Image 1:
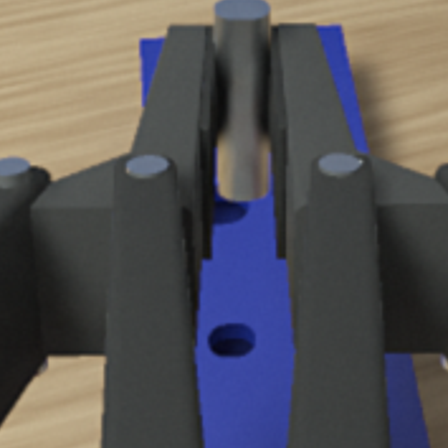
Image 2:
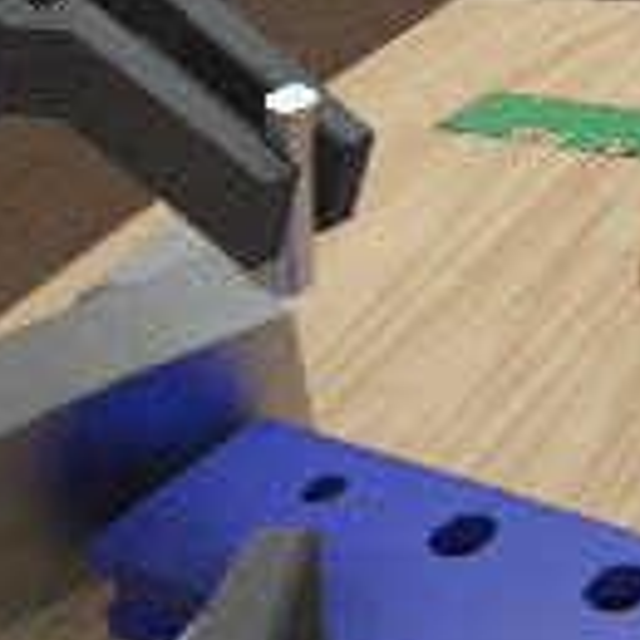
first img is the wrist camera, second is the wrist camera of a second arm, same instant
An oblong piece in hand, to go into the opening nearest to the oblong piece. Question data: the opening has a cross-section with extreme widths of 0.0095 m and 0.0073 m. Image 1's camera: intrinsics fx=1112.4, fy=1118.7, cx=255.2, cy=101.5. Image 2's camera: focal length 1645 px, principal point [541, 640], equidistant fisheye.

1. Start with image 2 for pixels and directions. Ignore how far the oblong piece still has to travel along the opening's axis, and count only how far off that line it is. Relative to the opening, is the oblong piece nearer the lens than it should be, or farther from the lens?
Nearer
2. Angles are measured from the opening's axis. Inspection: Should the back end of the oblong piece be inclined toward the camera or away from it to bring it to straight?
The back end should be inclined 11° away from the camera.
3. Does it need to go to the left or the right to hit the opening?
left
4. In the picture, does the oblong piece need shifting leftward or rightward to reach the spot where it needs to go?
It needs shifting leftward.
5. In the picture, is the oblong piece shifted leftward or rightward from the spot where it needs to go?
It's shifted rightward.
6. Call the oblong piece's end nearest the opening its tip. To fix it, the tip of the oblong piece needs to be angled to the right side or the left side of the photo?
It needs to be angled to the right side.
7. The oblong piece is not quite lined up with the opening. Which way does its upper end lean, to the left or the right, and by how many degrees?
To the right, 8°
